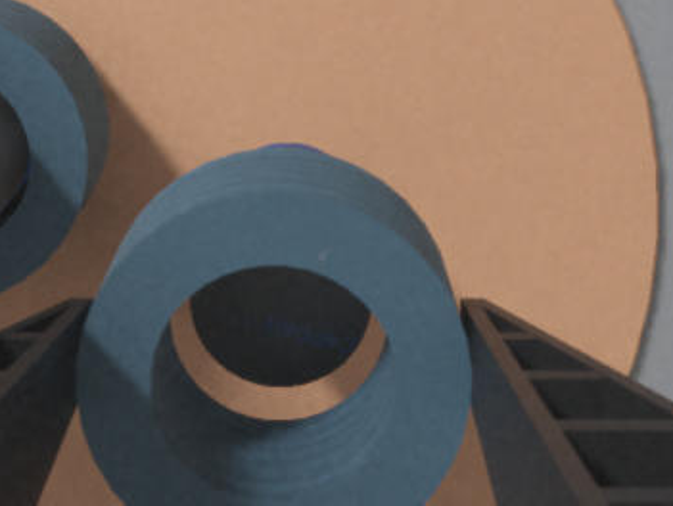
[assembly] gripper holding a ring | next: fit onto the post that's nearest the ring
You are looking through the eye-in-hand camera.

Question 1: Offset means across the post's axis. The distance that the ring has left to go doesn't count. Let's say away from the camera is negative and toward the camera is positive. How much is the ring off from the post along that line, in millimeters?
+1 mm
